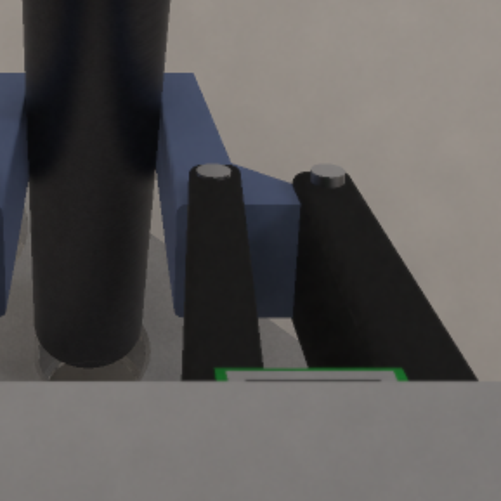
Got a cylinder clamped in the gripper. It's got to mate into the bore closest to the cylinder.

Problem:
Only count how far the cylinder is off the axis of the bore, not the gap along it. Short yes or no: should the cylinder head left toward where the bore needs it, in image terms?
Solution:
No

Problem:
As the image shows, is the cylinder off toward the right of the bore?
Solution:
No

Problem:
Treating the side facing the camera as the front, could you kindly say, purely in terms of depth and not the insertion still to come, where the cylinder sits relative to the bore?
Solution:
Behind it

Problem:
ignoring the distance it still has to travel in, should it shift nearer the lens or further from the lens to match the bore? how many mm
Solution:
nearer the lens, 2.4 mm

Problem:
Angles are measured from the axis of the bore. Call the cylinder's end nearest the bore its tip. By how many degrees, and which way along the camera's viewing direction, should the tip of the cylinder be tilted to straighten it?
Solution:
4° away from the camera

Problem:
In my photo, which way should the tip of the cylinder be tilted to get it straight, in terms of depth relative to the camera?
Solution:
Away from the camera
